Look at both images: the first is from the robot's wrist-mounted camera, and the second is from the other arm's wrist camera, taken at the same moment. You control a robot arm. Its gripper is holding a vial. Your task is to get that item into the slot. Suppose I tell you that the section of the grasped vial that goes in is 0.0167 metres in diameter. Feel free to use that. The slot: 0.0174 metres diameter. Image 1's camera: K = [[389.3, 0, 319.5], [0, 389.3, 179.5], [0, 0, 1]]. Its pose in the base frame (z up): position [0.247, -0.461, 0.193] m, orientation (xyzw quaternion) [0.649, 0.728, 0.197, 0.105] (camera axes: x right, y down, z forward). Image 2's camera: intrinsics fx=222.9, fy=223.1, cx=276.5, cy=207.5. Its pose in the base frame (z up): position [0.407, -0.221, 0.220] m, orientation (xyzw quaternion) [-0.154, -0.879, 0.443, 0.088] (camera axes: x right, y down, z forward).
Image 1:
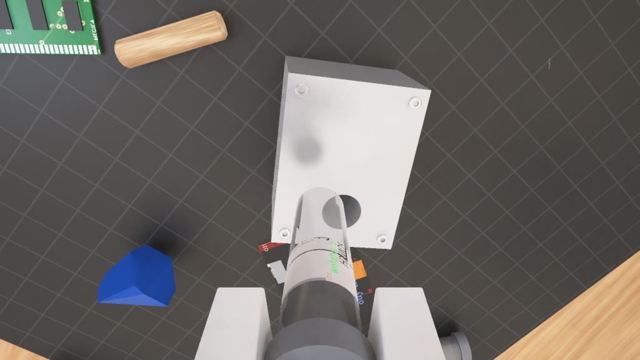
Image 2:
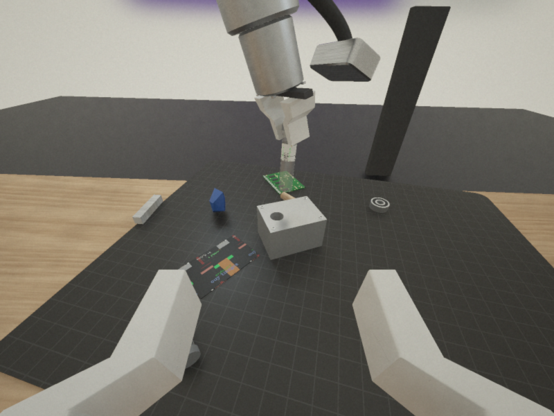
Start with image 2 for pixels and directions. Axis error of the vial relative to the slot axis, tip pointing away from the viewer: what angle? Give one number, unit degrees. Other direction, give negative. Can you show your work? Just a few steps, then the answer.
If it were straight, the vial would be seen about 58° from end-on
It's seen about 67° from end-on
Its tail end leans 67 - 58 = 9° away from the viewer, so its tip points toward the viewer
Answer: -9

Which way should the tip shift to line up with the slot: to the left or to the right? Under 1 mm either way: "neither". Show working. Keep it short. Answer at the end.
Tip at [285, 189], slot at [276, 216]
Gap along the axis ≈ 27.2 mm
Pushed straight in, it lands at [284, 207]
Its miss has a component of 7.2 px to the right
Scale that way ≈ 0.77 px/mm
Offset = 7.2 / 0.77 = 9.4 mm
Answer: Left

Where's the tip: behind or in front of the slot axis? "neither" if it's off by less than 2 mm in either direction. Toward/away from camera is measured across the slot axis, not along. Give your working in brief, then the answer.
Image 2: tip at [285, 189], slot at [276, 216]
Image 1: tip at [319, 208], slot at [341, 212]
Let g be the gap along the axis, d the offset away from image 2's camera, and s the offset to the right in image 2
s ≈ 9.2 mm
In image 2 it looks 33.4 mm out along the axis: 0.78 g + 0.62 d - 0.01 s = 33.4
In image 1 it looks -3.5 mm out along the axis: 0.52 g - 0.62 d - 0.59 s = -3.5
Solving: g = 27.2 mm, d = 19.7 mm
Answer: Behind
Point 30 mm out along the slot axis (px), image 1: [354, 252]
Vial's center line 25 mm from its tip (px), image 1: [319, 241]
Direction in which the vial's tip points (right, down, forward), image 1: [0.00, -0.32, 0.95]
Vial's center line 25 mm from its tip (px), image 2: [286, 170]
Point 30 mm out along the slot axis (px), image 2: [277, 196]
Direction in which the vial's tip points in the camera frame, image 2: [-0.07, 0.88, 0.47]
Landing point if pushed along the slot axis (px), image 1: [313, 176]

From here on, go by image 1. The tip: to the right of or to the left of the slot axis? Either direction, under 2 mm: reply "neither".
Left

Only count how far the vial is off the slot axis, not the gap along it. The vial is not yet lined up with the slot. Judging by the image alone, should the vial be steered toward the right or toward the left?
Toward the right
